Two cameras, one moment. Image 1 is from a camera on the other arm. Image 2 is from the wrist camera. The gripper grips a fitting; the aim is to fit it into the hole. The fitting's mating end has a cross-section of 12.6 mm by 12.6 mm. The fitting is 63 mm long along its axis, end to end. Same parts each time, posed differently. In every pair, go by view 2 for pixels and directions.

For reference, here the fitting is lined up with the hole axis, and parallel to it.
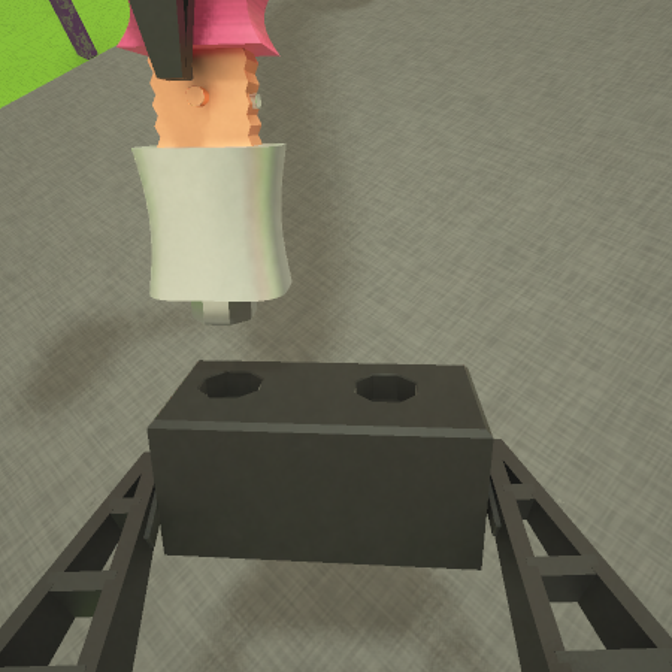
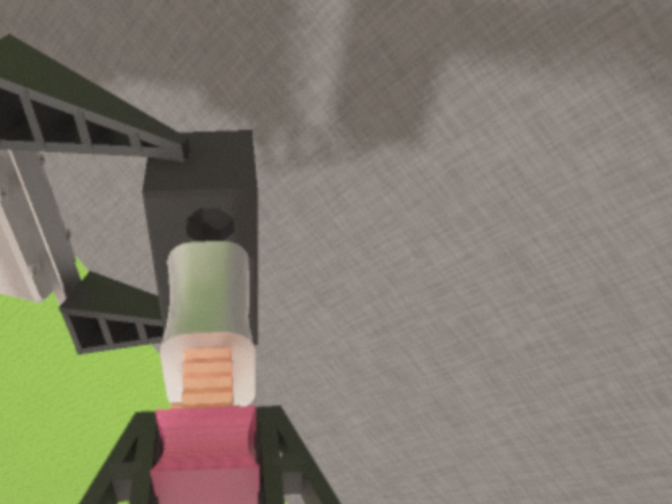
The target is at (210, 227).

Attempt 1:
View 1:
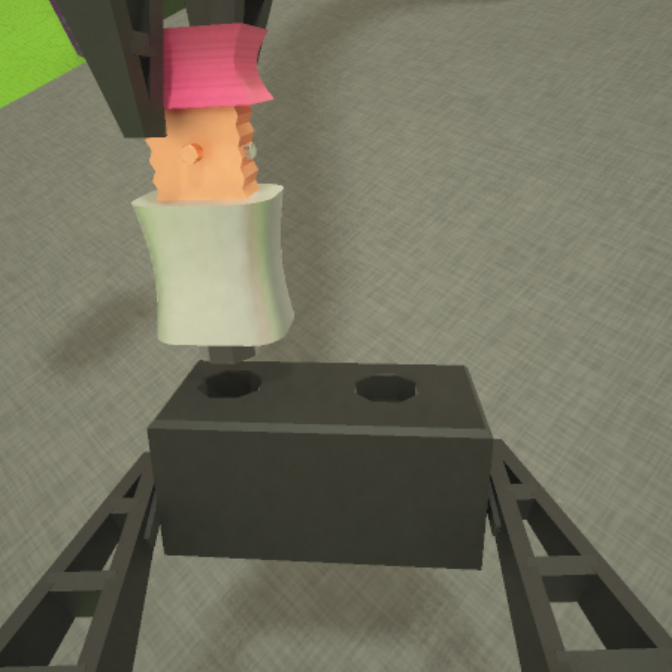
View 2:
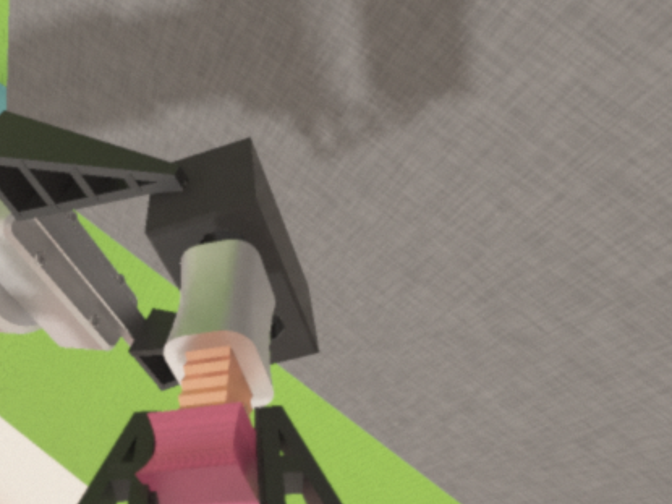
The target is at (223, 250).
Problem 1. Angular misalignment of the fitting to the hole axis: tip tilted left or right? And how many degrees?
right, 5°
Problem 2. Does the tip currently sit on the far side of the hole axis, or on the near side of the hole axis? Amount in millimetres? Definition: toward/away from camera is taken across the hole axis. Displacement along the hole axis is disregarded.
near side, 0.6 mm
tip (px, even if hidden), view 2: (230, 265)
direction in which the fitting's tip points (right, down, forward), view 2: [0.05, -0.65, 0.75]

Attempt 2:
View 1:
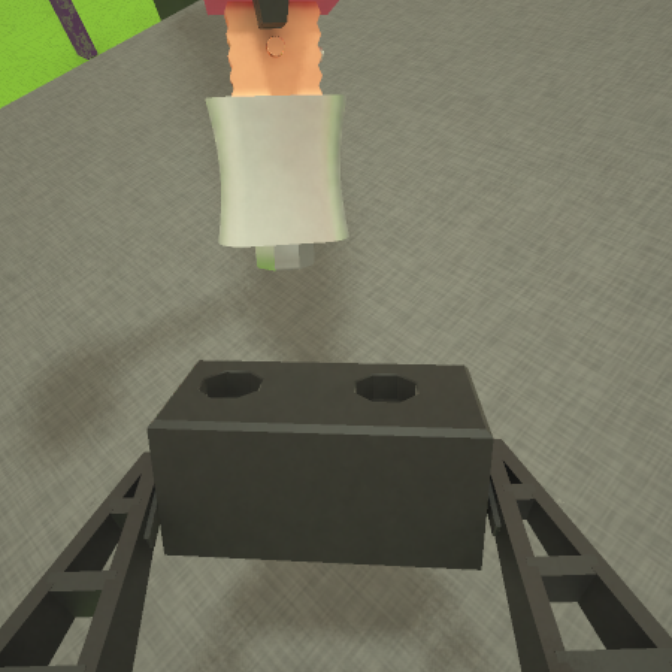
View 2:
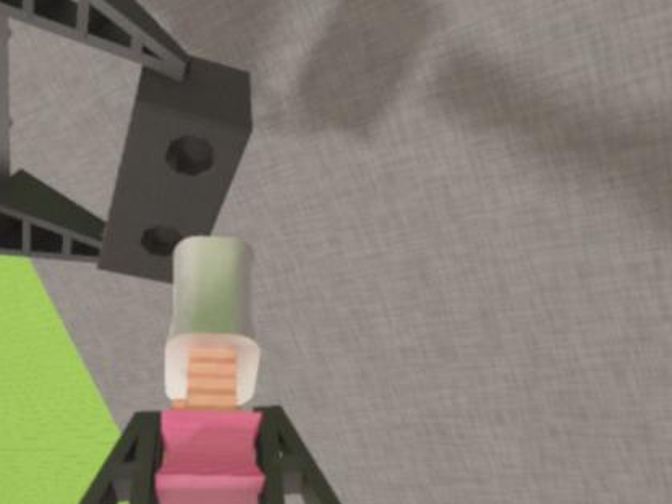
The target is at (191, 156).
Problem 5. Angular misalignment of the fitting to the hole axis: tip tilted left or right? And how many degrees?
0°
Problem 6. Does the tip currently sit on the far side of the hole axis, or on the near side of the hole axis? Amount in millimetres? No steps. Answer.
far side, 13.6 mm
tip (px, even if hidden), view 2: (214, 258)
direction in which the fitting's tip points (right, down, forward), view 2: [-0.01, -0.70, 0.72]

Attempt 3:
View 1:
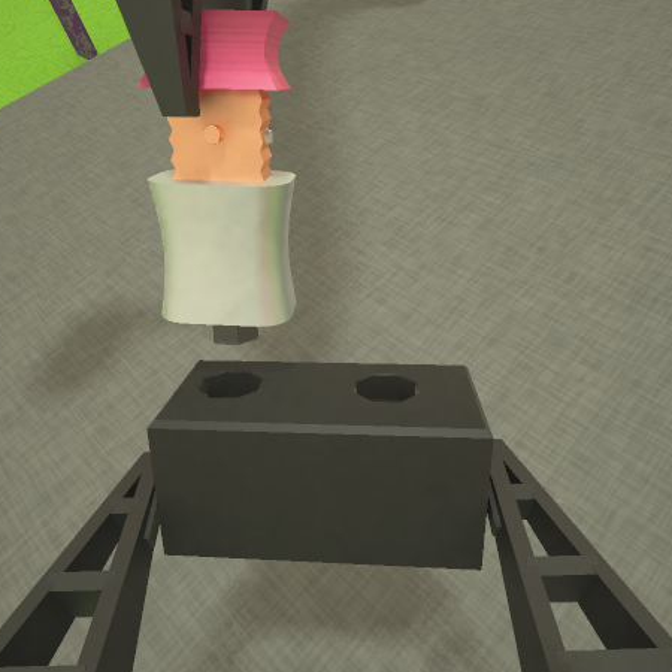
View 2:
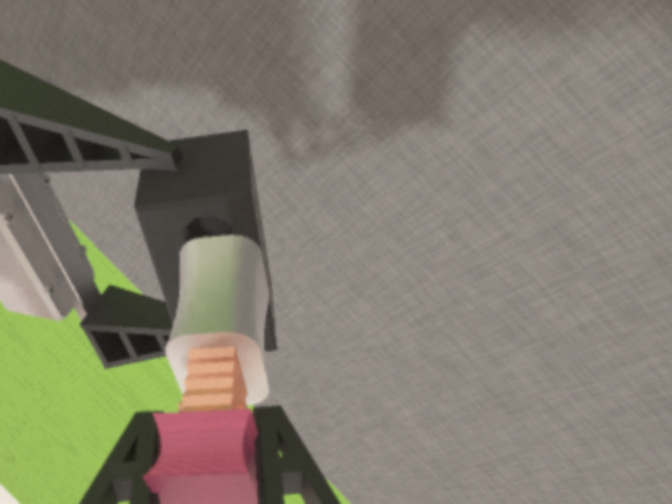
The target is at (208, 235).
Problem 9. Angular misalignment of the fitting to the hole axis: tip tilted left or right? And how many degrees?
right, 3°
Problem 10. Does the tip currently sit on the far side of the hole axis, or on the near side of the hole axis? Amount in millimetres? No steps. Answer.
near side, 1.0 mm
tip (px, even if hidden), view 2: (227, 258)
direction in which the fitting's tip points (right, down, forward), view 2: [0.04, -0.70, 0.72]

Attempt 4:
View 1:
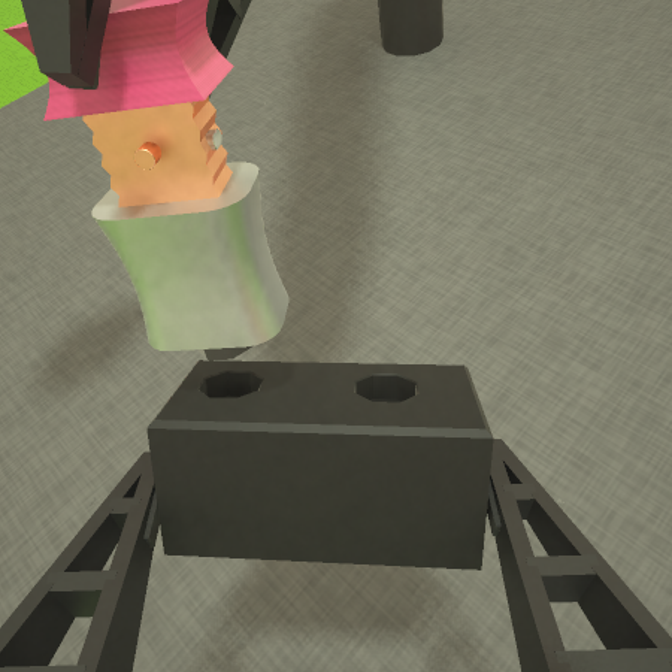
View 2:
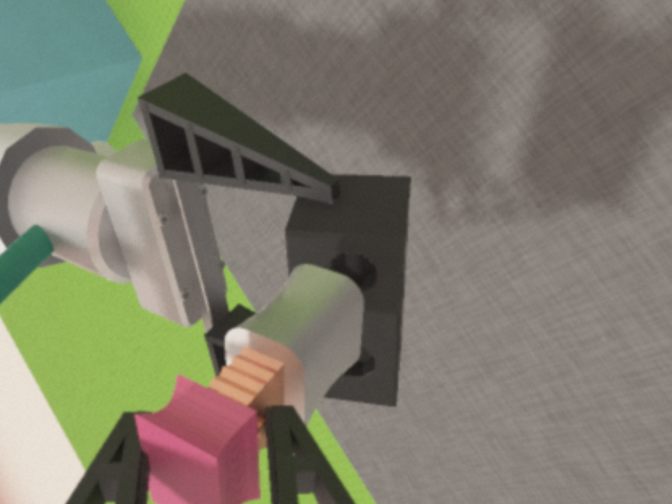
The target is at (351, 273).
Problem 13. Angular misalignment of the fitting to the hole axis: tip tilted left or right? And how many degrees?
right, 19°
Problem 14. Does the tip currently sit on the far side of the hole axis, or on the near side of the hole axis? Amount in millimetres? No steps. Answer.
far side, 1.2 mm
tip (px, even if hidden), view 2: (336, 302)
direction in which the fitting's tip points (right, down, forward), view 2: [0.56, -0.45, 0.69]

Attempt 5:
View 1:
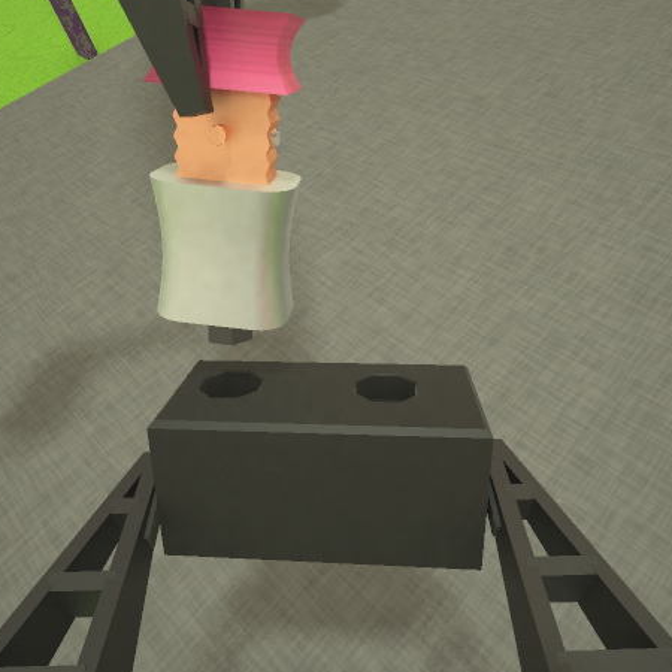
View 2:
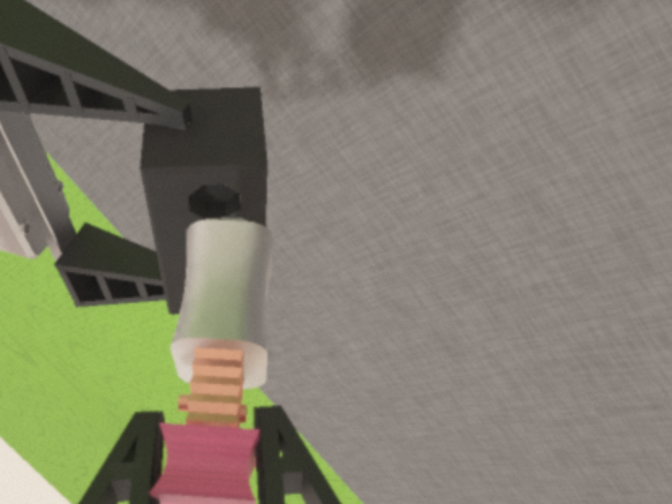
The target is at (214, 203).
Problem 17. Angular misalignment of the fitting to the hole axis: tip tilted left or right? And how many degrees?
right, 6°
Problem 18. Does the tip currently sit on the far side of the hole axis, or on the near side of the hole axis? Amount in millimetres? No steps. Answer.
near side, 1.1 mm
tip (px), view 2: (232, 231)
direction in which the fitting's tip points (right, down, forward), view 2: [0.07, -0.84, 0.54]
